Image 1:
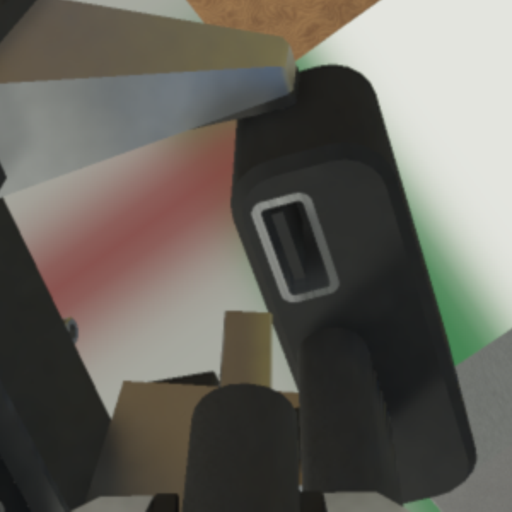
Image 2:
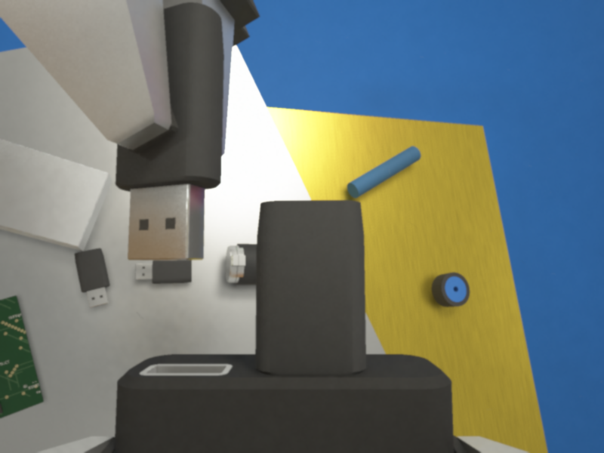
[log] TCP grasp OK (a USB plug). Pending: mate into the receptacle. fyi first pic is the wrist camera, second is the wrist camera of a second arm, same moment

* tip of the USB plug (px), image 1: (244, 359)
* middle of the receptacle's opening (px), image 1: (296, 248)
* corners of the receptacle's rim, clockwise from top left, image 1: (259, 210), (302, 199), (332, 285), (290, 296)
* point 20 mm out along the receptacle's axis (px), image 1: (301, 379)
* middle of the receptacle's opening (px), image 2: (187, 369)
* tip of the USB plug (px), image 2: (165, 260)
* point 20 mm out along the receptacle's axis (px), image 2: (190, 252)
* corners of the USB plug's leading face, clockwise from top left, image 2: (126, 260), (187, 259), (204, 260), (146, 260)
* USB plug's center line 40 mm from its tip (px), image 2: (173, 28)
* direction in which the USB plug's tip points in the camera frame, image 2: [0.00, 1.00, -0.10]
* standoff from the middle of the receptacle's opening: 18.6 mm
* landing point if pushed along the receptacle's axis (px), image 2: (161, 377)
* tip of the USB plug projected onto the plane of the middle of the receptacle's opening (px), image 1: (248, 240)

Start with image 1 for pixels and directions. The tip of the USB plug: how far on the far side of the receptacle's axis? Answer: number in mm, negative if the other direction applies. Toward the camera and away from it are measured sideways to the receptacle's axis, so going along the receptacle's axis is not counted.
-1.2

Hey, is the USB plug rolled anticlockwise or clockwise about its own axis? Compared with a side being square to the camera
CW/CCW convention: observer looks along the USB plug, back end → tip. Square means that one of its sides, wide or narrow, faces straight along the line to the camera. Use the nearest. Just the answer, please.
clockwise

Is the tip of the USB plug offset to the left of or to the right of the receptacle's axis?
left

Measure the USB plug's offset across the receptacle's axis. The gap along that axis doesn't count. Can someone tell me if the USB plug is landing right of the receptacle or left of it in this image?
It's landing left of it.

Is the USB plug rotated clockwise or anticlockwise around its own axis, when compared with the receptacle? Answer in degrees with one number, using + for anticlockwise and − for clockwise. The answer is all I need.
-21

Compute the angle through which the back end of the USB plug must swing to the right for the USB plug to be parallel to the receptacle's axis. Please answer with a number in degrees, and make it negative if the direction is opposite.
0

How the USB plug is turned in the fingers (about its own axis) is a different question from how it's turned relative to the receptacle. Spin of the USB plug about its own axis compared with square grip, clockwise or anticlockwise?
clockwise
